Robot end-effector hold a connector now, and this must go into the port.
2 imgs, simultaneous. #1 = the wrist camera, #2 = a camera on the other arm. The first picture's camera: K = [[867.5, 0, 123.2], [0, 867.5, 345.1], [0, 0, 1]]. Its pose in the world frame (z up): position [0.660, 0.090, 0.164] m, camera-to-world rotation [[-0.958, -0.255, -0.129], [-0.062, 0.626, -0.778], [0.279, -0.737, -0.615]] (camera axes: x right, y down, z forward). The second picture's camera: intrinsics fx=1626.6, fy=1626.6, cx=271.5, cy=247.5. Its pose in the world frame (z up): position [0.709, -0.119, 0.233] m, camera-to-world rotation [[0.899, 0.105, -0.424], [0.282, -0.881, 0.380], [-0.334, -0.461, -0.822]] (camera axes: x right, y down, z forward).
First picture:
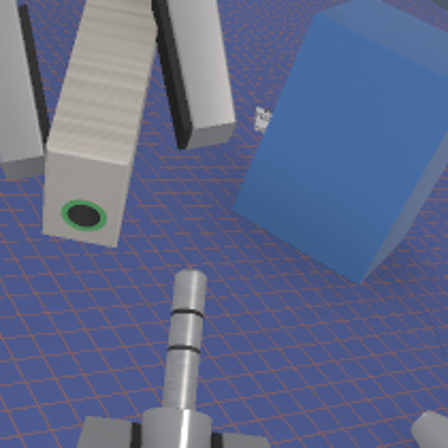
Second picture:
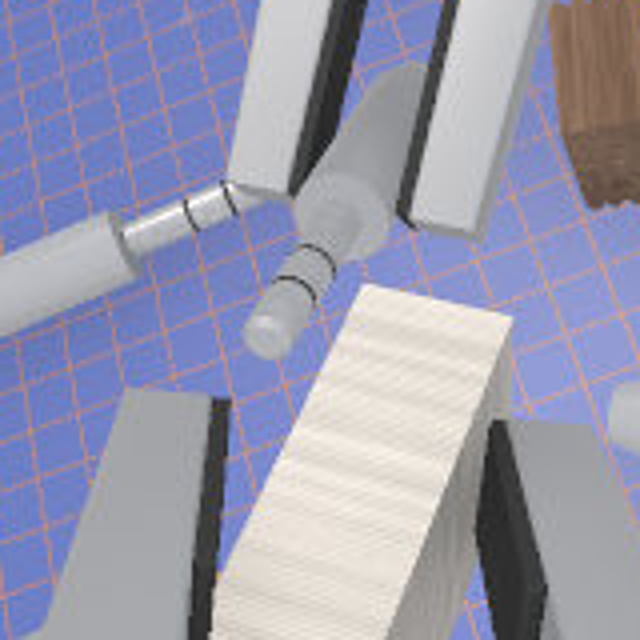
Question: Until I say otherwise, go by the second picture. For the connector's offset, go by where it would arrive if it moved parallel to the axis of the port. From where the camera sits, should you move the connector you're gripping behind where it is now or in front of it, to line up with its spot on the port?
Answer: In front

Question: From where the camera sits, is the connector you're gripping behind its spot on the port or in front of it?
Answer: Behind

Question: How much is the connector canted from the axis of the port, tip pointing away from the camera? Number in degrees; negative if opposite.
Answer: -14

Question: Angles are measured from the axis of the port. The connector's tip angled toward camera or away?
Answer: toward

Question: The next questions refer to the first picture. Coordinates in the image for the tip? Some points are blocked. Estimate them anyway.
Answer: (191, 272)

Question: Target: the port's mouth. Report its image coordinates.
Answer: (83, 215)

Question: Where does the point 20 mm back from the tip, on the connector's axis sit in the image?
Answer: (182, 367)

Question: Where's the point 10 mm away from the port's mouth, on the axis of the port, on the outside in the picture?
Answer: (74, 254)

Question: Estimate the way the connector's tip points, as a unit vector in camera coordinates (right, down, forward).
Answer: [0.11, -0.94, 0.31]

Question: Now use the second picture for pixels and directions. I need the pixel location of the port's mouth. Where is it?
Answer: (438, 398)

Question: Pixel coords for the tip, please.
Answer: (264, 342)

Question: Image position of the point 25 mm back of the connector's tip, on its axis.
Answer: (329, 236)

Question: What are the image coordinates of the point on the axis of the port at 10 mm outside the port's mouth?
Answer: (466, 333)

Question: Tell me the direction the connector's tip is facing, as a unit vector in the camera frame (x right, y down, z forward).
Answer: [-0.33, 0.50, -0.80]

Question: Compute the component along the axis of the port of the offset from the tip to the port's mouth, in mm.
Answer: 5.5

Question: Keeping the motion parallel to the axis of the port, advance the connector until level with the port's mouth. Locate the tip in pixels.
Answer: (246, 376)

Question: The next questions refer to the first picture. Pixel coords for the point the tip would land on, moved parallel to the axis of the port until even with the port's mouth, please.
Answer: (194, 251)
